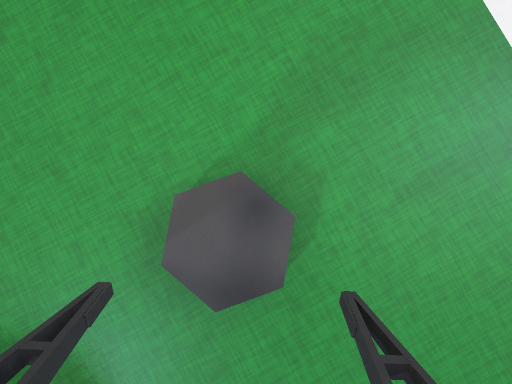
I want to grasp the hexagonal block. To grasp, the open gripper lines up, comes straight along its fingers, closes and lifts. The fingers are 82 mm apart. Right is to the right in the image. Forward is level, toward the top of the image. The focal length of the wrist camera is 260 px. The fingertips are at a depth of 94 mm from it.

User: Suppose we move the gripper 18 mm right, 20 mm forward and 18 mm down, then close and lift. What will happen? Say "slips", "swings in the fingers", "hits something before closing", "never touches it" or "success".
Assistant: hits something before closing
